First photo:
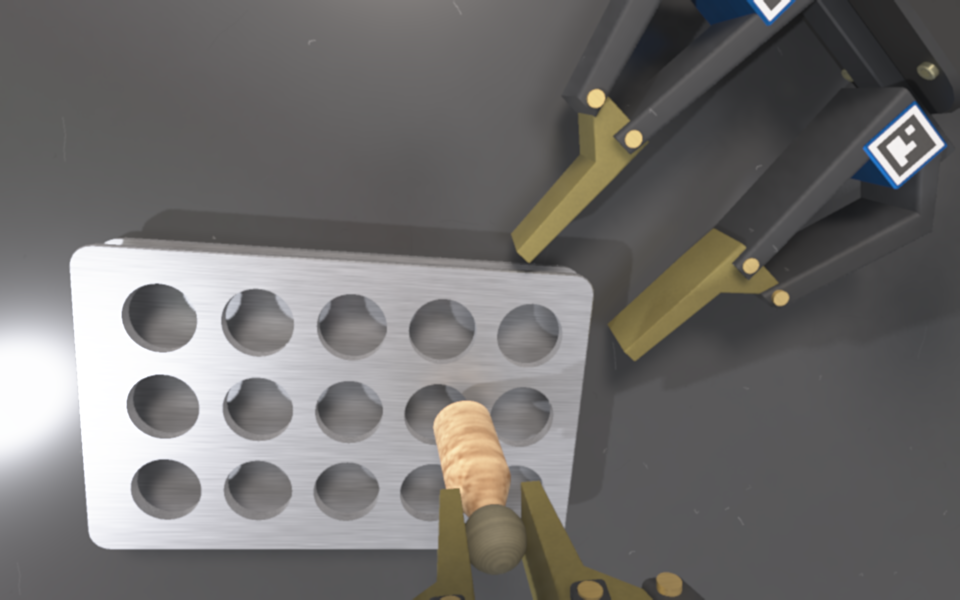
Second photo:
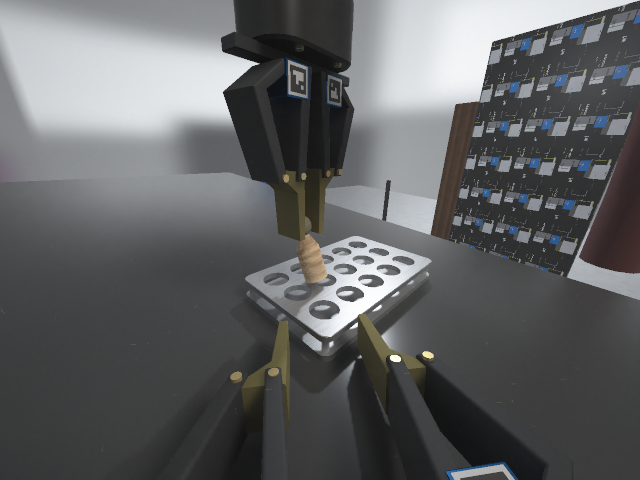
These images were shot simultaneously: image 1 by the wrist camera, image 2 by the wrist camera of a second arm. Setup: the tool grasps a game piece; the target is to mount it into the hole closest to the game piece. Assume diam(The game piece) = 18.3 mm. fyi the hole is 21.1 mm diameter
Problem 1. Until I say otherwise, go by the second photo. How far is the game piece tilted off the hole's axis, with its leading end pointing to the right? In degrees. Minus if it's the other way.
16.5
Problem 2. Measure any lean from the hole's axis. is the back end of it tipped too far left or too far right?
left
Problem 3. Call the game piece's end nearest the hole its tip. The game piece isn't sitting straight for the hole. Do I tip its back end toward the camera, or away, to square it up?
Toward
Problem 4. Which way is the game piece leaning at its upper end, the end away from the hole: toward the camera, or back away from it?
Back away from it
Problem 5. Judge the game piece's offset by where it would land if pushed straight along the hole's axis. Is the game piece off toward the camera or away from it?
toward
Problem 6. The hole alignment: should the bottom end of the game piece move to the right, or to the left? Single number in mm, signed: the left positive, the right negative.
-5.9
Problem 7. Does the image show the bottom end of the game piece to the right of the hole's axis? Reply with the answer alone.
No
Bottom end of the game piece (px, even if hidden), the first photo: (462, 423)
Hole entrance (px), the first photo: (437, 414)
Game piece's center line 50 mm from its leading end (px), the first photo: (500, 558)
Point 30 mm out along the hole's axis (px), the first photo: (441, 460)
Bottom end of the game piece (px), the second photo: (316, 278)
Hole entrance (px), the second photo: (323, 279)
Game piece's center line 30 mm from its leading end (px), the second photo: (306, 243)
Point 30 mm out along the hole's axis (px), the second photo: (324, 246)
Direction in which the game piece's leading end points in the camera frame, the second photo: [0.27, 0.93, 0.25]
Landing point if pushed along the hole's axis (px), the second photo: (316, 282)
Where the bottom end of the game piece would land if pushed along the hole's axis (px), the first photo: (461, 417)
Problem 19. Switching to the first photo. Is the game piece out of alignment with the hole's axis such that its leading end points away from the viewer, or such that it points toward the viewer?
Toward
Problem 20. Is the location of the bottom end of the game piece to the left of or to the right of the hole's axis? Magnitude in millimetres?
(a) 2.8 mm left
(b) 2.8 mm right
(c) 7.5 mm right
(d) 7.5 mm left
c
